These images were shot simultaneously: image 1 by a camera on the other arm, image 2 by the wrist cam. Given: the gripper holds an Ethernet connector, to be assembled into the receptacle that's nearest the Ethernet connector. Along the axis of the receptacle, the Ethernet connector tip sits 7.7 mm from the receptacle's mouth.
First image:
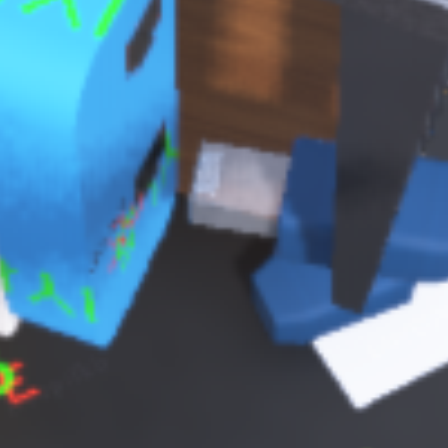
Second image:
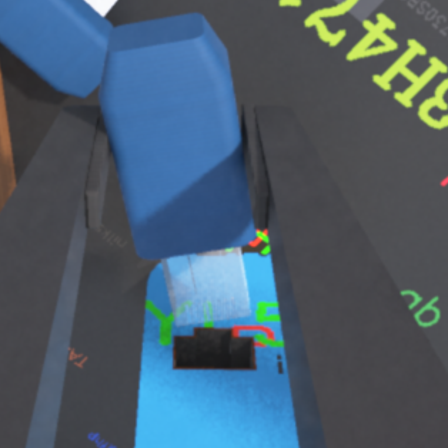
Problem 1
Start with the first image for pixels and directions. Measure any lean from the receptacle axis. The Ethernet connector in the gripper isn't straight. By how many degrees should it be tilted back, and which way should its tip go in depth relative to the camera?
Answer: 4.7°, tip away from the camera
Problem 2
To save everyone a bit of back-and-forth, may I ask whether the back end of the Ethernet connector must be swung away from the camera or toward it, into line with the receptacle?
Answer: Toward
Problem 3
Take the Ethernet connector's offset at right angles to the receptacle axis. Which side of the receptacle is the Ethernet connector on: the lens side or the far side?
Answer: the far side
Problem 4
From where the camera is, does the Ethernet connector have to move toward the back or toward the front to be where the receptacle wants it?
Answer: front
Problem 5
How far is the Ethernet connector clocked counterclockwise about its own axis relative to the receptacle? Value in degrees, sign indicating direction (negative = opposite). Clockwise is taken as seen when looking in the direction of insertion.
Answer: 0.9
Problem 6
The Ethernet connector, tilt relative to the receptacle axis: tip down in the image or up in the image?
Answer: Down
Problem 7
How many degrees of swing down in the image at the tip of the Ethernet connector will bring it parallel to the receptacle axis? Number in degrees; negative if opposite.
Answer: -9.3
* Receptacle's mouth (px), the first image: (149, 163)
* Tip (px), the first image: (195, 181)
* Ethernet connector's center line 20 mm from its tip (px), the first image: (315, 202)
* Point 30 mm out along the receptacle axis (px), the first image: (322, 224)
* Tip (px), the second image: (212, 308)
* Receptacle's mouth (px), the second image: (214, 352)
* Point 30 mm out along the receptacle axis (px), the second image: (218, 190)
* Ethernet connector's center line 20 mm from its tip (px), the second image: (190, 201)
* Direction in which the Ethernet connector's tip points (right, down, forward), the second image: [0.18, 0.87, 0.45]
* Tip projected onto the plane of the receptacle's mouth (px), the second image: (211, 347)
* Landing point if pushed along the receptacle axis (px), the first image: (151, 166)
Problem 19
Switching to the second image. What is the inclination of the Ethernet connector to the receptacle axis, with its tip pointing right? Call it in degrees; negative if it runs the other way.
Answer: 10.4
